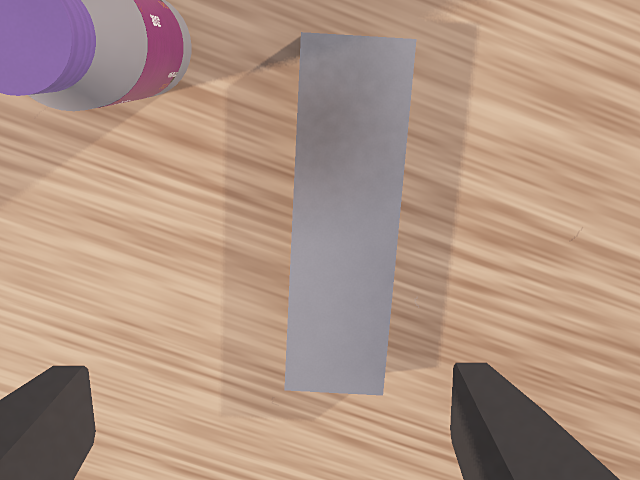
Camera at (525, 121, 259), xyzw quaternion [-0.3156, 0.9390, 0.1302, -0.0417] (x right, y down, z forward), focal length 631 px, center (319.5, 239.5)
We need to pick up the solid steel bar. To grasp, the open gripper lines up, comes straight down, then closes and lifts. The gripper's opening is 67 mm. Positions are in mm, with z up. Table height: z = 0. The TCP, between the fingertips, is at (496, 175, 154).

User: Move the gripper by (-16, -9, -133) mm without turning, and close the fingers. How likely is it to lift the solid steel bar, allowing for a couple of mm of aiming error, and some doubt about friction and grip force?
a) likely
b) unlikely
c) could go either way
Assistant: c

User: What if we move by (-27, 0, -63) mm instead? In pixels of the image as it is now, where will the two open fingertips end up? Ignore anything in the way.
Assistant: (247, 338) and (479, 336)

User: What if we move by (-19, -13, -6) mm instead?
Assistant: (219, 392) and (561, 389)

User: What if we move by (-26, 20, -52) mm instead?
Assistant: (198, 405) and (438, 403)

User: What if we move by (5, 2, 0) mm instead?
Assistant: (60, 393) and (420, 391)

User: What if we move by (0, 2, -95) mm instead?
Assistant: (188, 258) and (390, 256)

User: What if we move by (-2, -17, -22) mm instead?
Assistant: (176, 295) and (488, 293)

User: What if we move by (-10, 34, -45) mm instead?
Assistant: (116, 422) and (365, 420)
